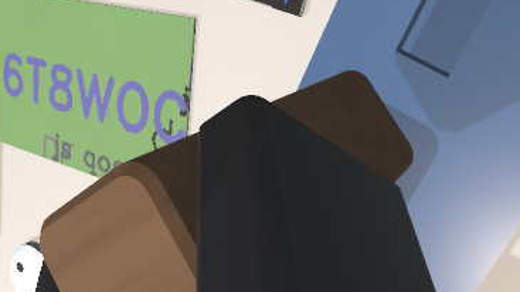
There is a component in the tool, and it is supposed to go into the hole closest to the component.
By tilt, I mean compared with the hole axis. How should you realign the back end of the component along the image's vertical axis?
Tilt it up

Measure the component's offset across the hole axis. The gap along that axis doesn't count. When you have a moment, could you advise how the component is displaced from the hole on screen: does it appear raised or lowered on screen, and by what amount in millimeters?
Raised, 5.5 mm

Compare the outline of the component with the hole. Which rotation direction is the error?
Clockwise

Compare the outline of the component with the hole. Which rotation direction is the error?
Clockwise

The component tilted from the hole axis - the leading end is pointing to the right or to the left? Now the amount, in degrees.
1° left
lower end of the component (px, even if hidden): (344, 136)
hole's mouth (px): (373, 153)
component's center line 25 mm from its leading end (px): (278, 181)
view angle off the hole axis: 23°
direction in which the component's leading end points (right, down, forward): [0.54, -0.16, 0.83]
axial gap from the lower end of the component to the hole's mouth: 11.8 mm
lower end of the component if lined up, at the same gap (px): (350, 169)
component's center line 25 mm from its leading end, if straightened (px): (275, 176)
